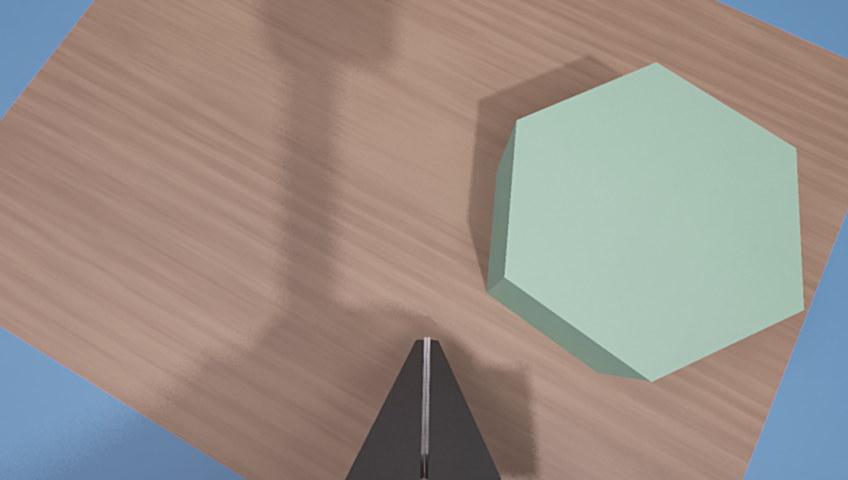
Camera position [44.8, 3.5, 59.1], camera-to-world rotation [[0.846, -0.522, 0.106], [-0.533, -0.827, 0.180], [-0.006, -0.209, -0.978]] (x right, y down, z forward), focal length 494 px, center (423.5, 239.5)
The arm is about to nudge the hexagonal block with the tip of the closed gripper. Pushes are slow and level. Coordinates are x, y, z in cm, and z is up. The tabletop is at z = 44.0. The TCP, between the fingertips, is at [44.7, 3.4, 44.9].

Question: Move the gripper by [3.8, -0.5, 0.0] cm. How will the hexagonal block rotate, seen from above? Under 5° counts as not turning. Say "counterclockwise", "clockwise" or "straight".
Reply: straight
